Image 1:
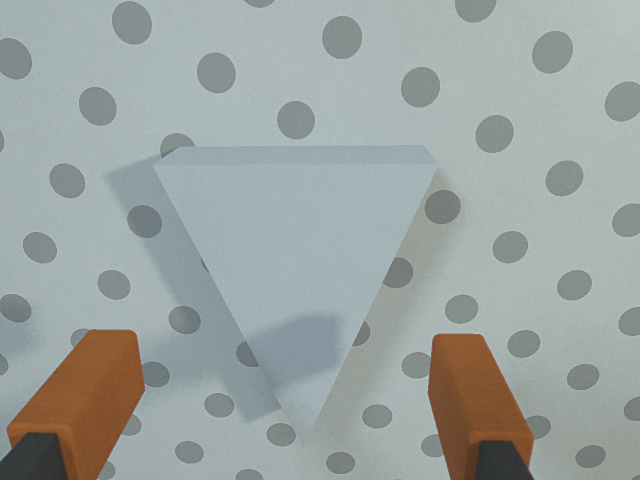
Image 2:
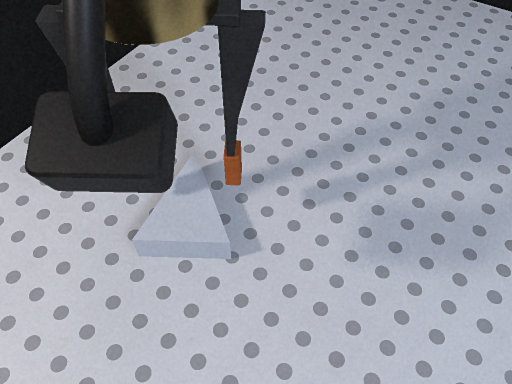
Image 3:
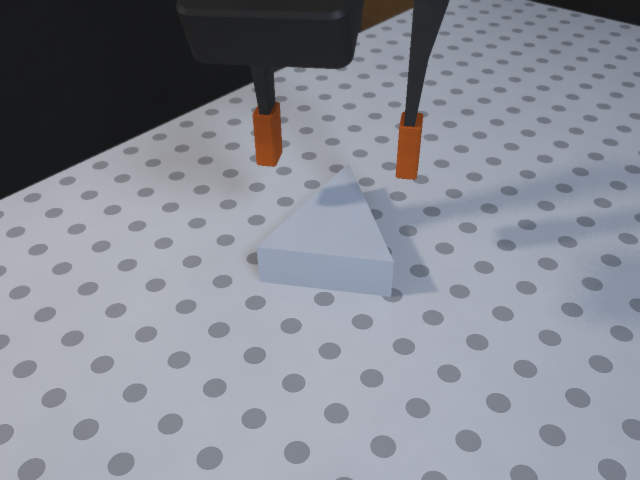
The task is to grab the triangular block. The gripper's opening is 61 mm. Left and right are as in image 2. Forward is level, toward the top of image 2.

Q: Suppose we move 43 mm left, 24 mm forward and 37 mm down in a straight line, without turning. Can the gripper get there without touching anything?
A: No
